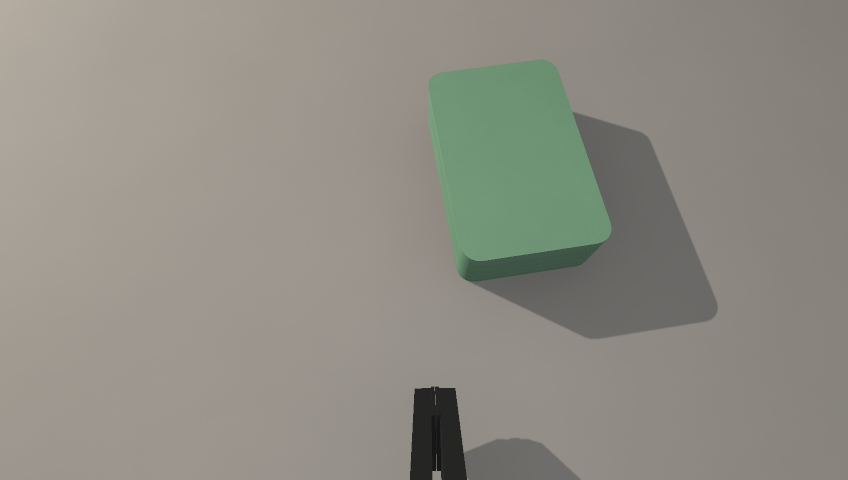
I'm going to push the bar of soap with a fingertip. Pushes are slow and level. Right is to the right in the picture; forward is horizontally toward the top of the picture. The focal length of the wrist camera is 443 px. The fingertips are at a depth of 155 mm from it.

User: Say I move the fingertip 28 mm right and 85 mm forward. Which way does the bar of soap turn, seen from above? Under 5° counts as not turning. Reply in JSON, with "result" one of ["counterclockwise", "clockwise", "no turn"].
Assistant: {"result": "no turn"}
